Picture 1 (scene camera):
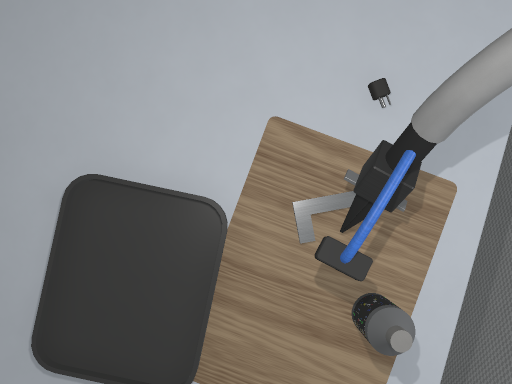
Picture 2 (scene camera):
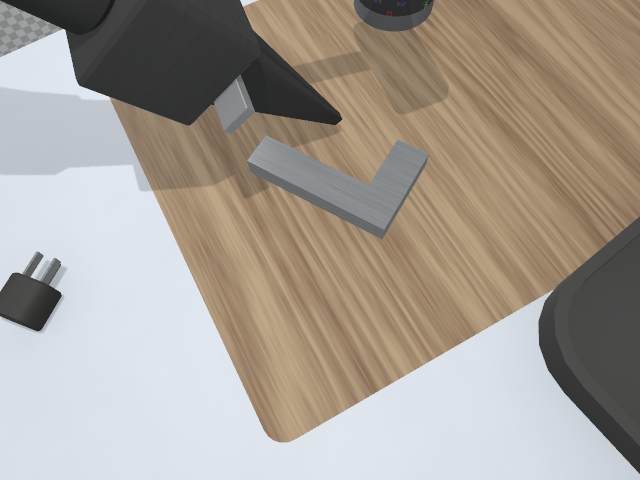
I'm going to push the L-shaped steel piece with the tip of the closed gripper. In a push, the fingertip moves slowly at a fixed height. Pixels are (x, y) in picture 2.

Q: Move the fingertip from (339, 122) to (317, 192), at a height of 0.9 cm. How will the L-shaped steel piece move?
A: It slides, and turns counterclockwise by about 30° (seen from above).
